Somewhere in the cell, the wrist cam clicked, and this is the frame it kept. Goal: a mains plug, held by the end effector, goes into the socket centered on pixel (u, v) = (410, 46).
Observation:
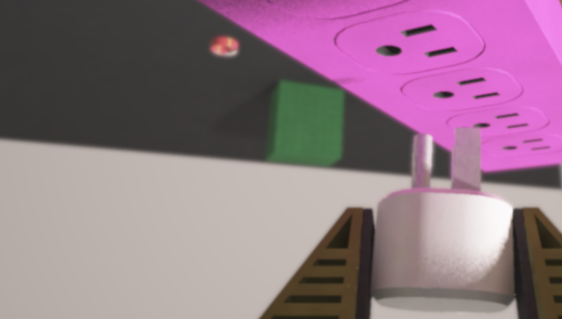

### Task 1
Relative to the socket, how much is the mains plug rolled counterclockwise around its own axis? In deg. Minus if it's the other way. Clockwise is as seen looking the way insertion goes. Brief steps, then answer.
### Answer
Across its tip, its midline runs from [414, 135] to [477, 138]
Matched to the socket, that would run from [417, 140] to [475, 132]
So it's rolled about 25° clockwise
Answer: -25
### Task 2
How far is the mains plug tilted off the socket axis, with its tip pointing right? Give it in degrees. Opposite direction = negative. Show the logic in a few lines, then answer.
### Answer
Tip at [445, 136]
30 mm back along its center line: [442, 255]
If it were straight, that would be at [449, 257]
The difference has a component of 6.7 px left
At about 4.22 px/mm, that's 6.7 / 4.22 = 1.6 mm
Its back end leans asin(1.6 / 30) = 3° that way, so its tip points right
Answer: +3
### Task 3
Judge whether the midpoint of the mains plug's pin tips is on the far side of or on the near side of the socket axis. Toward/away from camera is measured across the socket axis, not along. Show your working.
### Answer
Tip at [445, 136], socket at [410, 46]
Gap along the axis ≈ 17.5 mm
Pushed straight in, it lands at [443, 74]
Its miss has a component of 28.9 px to the far side
Scale that way ≈ 1.61 px/mm
Offset = 28.9 / 1.61 = 18.0 mm
Answer: far side
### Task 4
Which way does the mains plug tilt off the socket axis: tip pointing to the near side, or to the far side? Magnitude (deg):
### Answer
far side, 7 deg
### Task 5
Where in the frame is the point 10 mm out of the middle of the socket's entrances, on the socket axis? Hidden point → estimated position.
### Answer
[410, 85]
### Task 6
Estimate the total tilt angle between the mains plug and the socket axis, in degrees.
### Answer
8 deg
